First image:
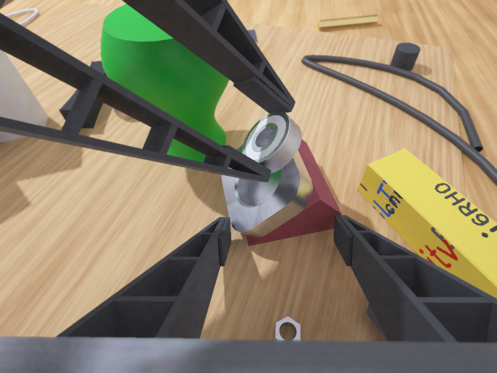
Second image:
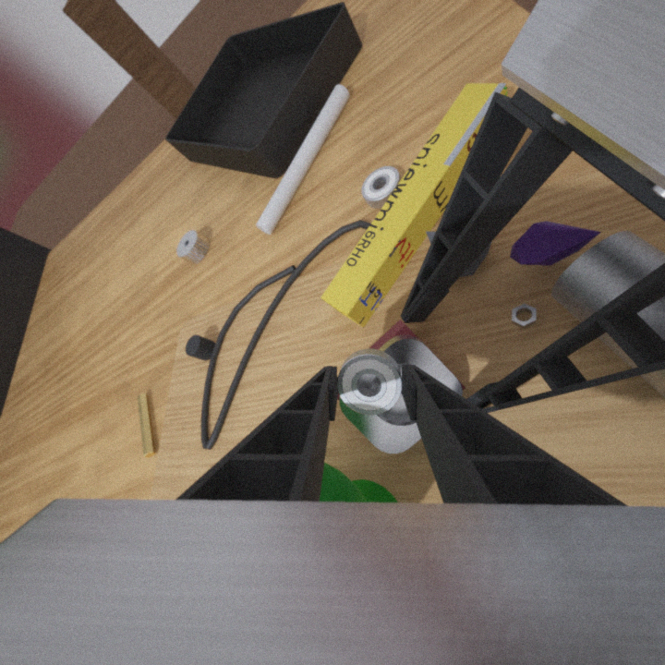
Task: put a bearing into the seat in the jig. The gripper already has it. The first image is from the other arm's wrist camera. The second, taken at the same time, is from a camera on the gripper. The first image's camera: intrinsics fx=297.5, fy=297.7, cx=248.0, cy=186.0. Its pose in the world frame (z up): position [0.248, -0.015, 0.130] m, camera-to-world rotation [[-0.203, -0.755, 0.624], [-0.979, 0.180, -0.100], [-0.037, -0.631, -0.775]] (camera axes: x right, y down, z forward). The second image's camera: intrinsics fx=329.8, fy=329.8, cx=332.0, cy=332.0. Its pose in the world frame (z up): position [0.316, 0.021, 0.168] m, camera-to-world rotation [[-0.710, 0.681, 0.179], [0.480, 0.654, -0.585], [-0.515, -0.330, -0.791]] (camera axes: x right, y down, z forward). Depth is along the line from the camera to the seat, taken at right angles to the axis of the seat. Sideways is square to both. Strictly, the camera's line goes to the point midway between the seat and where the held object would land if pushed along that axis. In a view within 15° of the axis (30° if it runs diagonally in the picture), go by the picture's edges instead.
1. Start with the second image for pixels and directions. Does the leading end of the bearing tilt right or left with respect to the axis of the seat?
right

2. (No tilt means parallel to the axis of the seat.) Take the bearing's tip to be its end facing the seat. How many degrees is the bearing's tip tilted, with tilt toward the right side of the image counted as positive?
5°

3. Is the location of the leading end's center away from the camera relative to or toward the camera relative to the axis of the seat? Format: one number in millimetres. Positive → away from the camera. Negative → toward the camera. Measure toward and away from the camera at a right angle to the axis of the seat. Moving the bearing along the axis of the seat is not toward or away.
-12.5
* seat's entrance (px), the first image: (256, 177)
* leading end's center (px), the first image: (276, 147)
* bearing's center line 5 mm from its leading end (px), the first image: (269, 141)
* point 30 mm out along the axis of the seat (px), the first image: (210, 150)
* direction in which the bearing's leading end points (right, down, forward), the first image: [0.67, 0.44, 0.60]
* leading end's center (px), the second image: (370, 378)
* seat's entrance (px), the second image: (401, 395)
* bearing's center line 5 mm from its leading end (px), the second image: (369, 382)
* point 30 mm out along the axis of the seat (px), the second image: (412, 424)
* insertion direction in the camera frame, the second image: [0.08, -0.18, 0.98]
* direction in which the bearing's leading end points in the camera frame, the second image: [0.16, -0.23, 0.96]
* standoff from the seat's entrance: 3.7 mm
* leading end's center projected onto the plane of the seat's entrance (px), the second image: (369, 375)
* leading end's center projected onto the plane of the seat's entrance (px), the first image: (281, 151)

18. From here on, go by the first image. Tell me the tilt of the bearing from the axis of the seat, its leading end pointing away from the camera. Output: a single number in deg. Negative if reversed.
-4

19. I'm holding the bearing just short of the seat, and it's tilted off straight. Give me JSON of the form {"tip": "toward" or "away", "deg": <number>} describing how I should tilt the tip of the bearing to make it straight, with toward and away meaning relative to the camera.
{"tip": "away", "deg": 4}
